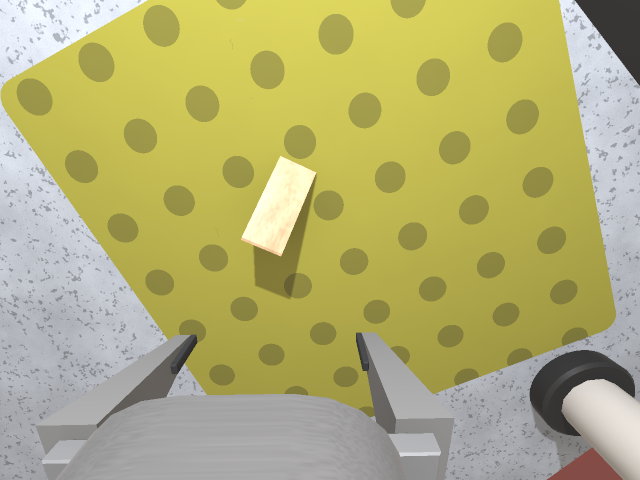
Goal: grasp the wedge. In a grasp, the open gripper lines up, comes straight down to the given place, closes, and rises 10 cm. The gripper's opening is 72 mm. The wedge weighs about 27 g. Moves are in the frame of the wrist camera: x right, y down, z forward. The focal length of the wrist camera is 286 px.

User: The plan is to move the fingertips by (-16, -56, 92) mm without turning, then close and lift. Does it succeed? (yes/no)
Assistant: yes

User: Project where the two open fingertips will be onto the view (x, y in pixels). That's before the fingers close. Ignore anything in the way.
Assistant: (227, 225) and (320, 224)
